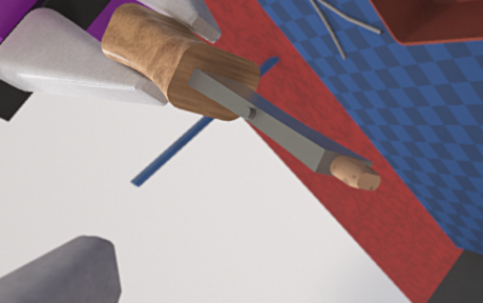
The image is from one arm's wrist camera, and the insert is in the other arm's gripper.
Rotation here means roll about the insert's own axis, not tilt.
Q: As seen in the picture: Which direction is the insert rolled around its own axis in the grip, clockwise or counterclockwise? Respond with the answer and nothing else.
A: Counterclockwise
